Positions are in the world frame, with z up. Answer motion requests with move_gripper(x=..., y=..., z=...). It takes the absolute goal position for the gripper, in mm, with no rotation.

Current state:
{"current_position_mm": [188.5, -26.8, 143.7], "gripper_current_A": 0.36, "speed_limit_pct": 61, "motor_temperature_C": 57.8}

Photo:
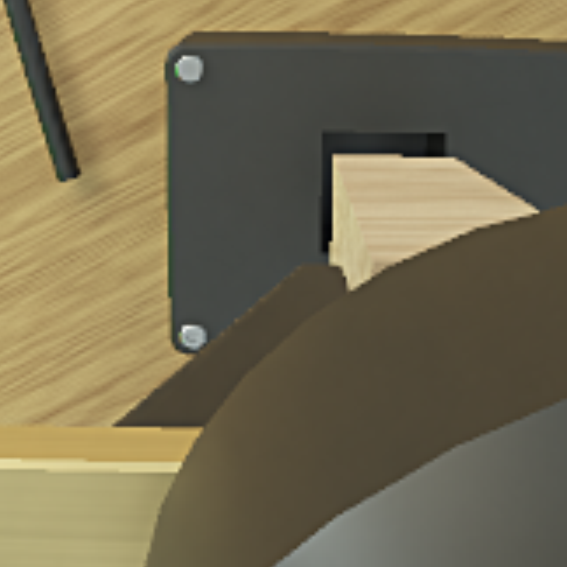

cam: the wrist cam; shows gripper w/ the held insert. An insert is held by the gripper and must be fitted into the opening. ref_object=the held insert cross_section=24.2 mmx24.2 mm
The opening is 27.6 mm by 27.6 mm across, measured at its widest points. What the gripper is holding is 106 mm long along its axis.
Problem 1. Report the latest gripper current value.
0.36 A
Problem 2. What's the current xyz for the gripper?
[188.5, -26.8, 143.7]
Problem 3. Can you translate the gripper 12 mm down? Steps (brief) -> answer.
Now at [188.5, -26.8, 143.7]
Move by [0.0, 0.0, -12.0]
x: 188.5 + 0.0 = 188.5
y: -26.8 + 0.0 = -26.8
z: 143.7 - 12.0 = 131.7
Answer: move_gripper(x=188.5, y=-26.8, z=131.7)
